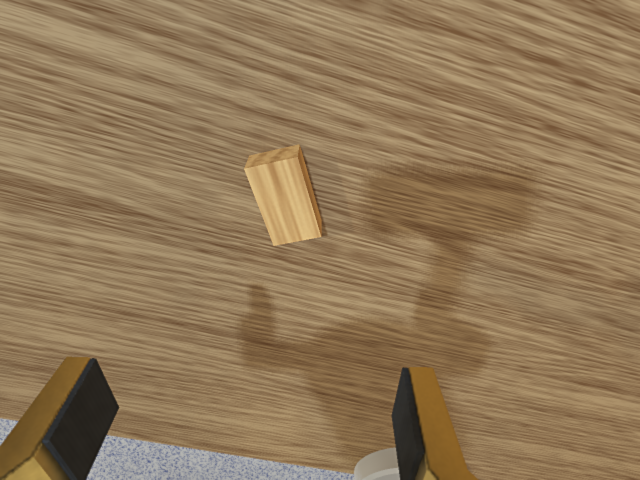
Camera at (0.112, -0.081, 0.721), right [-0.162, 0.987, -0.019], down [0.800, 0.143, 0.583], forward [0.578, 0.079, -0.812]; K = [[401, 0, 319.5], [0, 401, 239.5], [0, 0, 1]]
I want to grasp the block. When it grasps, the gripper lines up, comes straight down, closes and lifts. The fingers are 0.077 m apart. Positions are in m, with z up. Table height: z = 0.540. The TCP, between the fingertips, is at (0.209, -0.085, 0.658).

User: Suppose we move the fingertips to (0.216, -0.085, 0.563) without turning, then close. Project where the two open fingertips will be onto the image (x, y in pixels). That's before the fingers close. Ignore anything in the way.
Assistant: (201, 217) and (365, 222)

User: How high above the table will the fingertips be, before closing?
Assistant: 0.023 m

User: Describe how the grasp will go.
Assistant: The fingers miss it, and close on air.

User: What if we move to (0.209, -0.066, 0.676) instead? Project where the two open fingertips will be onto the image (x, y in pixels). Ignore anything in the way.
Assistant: (156, 460) and (483, 470)

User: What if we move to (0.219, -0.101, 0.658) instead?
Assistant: (53, 398) and (328, 407)

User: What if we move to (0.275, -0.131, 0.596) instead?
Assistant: (87, 341) and (248, 346)
